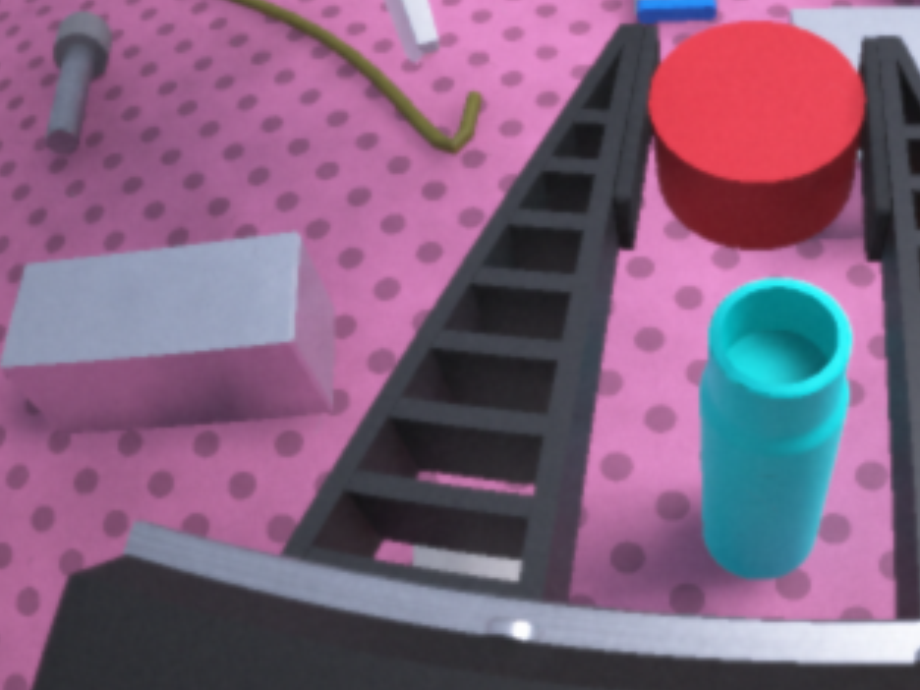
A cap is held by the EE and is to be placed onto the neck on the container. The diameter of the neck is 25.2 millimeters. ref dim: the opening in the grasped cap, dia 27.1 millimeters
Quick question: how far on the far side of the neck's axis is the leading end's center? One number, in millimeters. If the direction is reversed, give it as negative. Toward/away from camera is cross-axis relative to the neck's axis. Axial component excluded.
7.1

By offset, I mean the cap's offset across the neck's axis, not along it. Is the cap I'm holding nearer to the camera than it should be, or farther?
It's farther than it should be.

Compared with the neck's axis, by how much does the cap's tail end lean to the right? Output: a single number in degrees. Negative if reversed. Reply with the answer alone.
-1

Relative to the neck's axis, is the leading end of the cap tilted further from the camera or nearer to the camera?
Further

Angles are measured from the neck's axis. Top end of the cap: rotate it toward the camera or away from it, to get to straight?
Away

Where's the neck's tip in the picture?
[780, 334]

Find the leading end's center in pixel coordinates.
[755, 169]

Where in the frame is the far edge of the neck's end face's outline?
[783, 278]

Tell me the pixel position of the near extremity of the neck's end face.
[776, 393]

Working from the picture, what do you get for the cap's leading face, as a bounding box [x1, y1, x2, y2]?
[657, 95, 853, 251]

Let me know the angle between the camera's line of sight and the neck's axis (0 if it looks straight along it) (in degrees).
33°

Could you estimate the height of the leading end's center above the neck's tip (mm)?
34.2 mm

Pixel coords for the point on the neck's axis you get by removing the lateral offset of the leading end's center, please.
[792, 207]

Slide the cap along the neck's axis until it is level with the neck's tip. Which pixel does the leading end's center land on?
[749, 298]
